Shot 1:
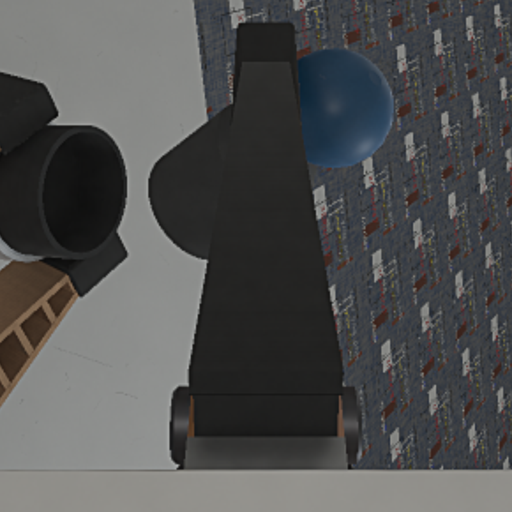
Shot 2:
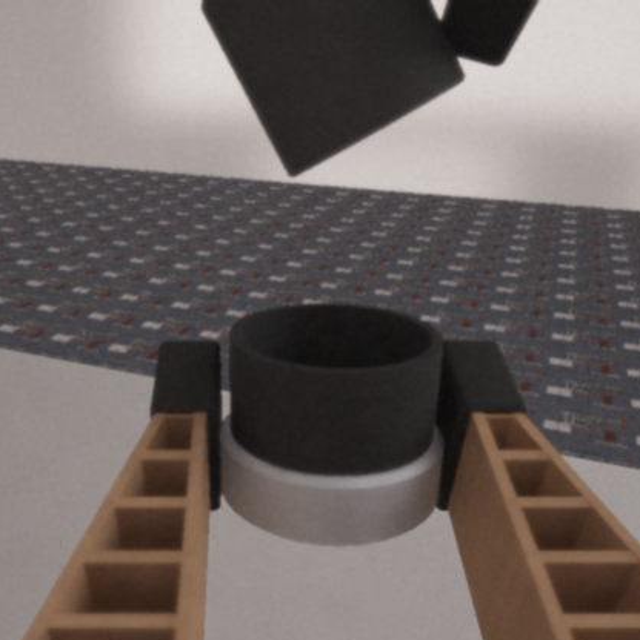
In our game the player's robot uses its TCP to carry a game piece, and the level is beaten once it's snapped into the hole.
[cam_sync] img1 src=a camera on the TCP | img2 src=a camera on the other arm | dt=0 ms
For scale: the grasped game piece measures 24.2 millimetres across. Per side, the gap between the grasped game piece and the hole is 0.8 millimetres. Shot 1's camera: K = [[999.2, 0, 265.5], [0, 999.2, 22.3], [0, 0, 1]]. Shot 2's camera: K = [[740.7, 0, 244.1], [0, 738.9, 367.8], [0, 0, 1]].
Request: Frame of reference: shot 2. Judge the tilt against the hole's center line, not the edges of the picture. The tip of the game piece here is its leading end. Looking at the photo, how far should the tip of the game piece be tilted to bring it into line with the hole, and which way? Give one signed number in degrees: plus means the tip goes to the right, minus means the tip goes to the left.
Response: -30.0°

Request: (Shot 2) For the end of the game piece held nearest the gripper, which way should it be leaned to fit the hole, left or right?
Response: right

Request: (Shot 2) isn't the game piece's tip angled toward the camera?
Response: yes

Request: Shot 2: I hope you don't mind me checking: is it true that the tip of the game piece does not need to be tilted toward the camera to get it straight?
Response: Yes

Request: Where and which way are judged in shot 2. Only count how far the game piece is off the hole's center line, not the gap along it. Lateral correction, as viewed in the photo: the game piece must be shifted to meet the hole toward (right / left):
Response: Left

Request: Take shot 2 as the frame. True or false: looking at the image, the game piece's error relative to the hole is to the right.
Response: True

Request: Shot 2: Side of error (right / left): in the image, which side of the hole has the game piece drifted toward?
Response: Right

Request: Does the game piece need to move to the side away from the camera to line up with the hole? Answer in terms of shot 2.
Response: No
